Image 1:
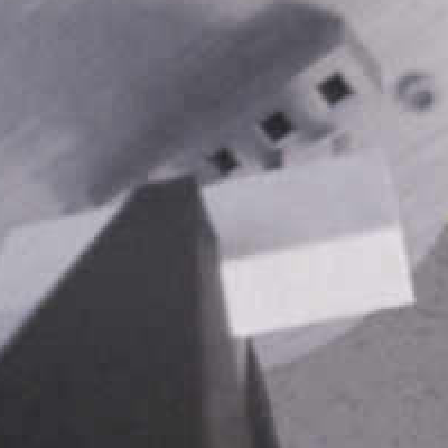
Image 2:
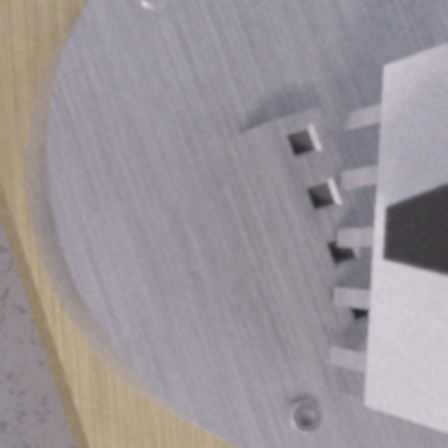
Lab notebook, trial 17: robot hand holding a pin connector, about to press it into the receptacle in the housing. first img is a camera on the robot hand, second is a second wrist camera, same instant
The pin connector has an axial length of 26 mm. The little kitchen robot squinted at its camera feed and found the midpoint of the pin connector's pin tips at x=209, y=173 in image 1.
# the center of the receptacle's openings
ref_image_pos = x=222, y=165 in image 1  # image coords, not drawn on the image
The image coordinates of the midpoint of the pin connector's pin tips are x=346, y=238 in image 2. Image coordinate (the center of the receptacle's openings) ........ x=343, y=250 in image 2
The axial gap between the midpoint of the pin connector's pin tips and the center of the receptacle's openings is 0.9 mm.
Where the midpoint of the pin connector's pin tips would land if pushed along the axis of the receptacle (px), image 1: x=210, y=170
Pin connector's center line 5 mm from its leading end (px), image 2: x=373, y=238
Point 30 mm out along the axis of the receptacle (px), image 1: x=196, y=327
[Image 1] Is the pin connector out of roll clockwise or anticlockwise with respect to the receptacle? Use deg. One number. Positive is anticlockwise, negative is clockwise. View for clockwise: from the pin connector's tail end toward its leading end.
-22.7
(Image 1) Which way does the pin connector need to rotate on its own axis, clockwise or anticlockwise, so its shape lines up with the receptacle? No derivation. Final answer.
Anticlockwise
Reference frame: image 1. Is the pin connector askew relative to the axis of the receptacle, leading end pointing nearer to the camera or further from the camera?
Further
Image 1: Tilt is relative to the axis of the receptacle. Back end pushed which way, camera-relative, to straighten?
Away from the camera.
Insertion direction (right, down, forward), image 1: [0.03, -0.61, 0.80]
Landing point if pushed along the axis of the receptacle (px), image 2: x=341, y=238
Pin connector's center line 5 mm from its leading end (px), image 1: x=207, y=195
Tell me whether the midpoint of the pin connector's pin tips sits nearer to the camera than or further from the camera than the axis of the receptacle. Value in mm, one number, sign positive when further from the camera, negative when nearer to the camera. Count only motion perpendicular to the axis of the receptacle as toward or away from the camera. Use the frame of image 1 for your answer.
0.9
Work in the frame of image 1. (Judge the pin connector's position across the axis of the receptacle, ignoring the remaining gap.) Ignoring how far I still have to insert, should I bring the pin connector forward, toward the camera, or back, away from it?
I should bring it forward.
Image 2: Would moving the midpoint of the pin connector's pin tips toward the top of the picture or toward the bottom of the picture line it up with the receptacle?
Down
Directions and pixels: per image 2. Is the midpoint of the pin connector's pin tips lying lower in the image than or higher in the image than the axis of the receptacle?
Higher
